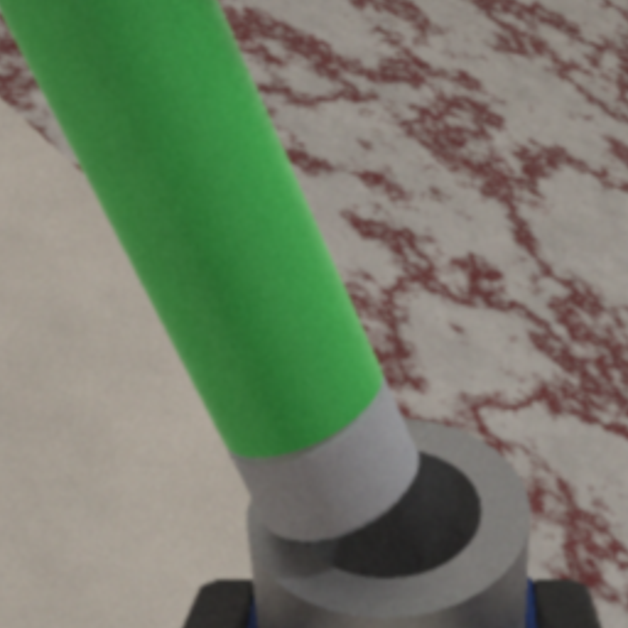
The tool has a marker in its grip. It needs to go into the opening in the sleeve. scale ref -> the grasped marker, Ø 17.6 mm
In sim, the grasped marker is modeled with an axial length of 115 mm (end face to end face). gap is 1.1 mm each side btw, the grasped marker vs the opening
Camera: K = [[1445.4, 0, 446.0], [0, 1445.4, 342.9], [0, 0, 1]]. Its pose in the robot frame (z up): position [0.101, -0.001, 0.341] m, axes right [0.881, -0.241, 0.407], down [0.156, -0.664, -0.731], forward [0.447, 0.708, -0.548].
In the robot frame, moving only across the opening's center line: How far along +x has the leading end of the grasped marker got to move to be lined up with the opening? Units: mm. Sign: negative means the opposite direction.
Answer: 4.2
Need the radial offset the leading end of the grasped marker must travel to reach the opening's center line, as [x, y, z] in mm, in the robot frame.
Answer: [4.2, -0.8, 1.9]
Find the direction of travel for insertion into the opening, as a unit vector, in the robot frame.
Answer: [0.40, -0.10, -0.91]
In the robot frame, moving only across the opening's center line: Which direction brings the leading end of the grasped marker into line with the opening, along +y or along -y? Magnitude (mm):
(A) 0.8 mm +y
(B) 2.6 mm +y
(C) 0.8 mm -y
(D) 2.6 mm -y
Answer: C
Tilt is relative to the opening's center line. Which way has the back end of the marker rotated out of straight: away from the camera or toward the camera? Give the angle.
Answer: Away from the camera, 10°
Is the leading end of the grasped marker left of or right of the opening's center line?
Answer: left
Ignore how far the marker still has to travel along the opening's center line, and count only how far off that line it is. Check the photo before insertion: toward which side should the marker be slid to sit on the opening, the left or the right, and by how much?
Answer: The right, 4.7 mm
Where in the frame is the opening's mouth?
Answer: (388, 510)
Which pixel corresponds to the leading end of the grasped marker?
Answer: (343, 491)
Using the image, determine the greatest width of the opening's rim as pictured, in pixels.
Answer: 186
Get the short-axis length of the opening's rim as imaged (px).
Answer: 130
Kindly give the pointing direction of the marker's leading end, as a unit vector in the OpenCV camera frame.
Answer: [0.34, 0.82, 0.46]
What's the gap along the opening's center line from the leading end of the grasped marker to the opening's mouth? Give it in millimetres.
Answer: 3.0 mm
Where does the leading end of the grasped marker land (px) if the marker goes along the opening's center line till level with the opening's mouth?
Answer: (344, 512)
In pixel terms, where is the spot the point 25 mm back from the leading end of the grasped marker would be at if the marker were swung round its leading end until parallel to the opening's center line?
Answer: (332, 299)
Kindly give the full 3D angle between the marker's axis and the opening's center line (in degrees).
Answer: 22
